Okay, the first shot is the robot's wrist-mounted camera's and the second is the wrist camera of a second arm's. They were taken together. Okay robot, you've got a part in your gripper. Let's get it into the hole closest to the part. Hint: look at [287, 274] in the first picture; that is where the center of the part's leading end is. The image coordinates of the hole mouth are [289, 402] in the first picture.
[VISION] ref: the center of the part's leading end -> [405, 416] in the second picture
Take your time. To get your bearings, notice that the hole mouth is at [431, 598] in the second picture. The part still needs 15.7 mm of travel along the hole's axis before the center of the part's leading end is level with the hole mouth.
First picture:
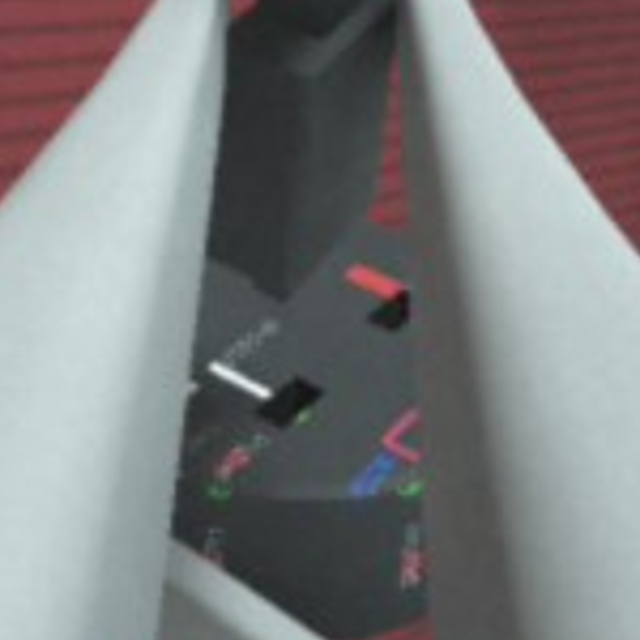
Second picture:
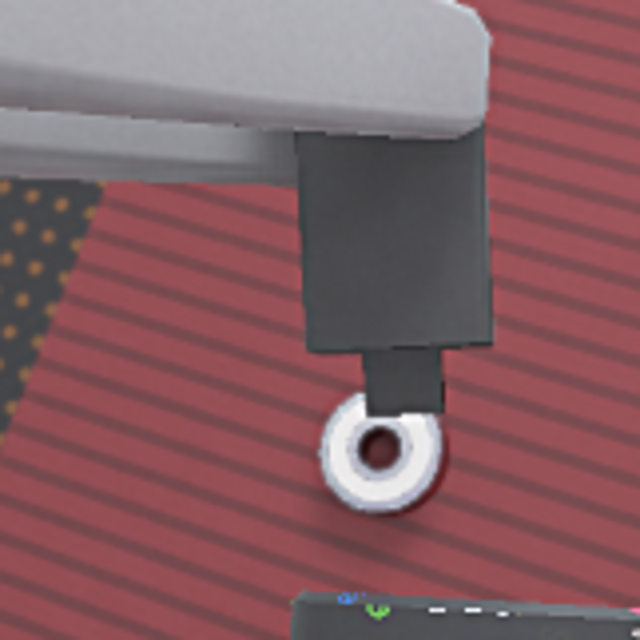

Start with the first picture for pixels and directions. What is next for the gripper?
Tilt the part's tail end 3° to the left and 9° further from the camera, pivoting on its tip. Twist it 6° clockwise, as seen from its tail end. Shift the part 3 mm further from the camera. Then guide it straight in.
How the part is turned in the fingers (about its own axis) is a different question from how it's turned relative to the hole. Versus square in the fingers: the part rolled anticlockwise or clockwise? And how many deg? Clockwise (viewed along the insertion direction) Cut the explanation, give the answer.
30° clockwise
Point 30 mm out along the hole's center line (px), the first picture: [295, 111]
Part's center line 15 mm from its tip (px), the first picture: [300, 138]
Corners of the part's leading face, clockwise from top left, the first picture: [290, 245], [323, 261], [284, 305], [250, 288]
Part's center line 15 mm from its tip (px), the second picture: [397, 244]
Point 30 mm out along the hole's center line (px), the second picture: [452, 260]
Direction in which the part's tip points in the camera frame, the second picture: [0.05, 1.00, 0.02]
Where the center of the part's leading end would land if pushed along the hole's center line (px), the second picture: [394, 596]
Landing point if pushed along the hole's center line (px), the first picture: [284, 426]
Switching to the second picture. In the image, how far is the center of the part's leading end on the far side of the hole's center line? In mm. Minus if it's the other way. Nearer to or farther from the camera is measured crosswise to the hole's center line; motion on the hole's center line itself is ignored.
-1
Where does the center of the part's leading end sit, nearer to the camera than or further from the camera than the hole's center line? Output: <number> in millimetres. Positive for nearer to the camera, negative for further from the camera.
1
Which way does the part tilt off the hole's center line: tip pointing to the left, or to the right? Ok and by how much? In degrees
7° right
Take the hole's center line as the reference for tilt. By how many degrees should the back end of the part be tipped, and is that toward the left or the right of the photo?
7°, toward the right.
